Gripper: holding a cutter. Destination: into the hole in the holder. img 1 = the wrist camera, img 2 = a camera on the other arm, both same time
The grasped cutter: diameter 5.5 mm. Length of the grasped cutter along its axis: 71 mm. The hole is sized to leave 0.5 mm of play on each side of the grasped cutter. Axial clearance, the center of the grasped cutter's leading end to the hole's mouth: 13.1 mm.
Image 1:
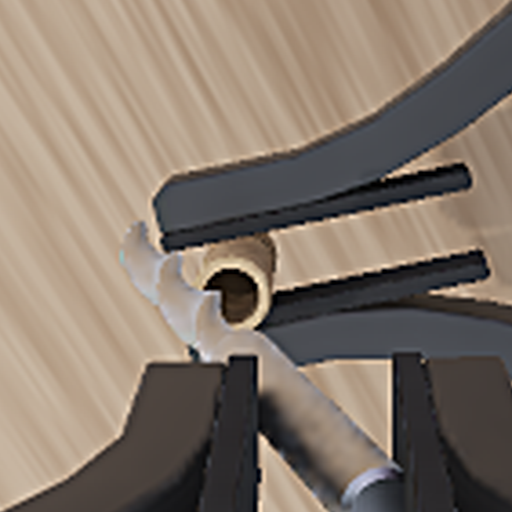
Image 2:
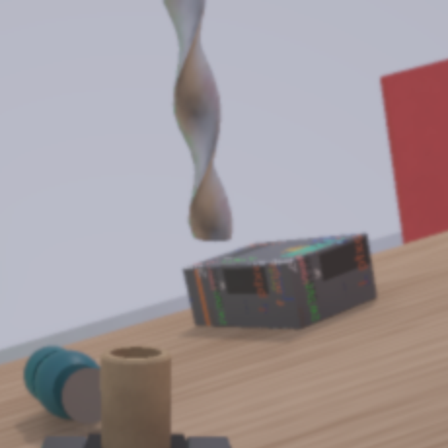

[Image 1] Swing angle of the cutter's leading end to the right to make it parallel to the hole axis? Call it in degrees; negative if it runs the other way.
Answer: 19.0
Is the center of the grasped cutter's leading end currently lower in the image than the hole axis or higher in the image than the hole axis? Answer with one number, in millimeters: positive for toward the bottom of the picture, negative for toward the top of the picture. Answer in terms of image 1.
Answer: -8
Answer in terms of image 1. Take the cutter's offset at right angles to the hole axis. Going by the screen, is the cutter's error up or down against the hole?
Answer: The error is up on the screen.
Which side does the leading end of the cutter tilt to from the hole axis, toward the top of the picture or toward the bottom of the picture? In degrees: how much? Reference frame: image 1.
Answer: up, 5.5°
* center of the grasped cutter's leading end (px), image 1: (134, 244)
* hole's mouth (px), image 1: (231, 296)
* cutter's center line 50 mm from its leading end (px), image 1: (282, 403)
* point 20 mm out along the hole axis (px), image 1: (220, 333)
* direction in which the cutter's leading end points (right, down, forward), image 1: [-0.34, -0.33, 0.88]
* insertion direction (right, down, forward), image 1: [-0.01, -0.25, 0.97]
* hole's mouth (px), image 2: (136, 352)
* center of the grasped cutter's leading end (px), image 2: (212, 237)
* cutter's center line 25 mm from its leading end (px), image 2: (186, 21)
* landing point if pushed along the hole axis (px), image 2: (209, 340)
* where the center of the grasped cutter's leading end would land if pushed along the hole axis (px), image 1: (147, 226)
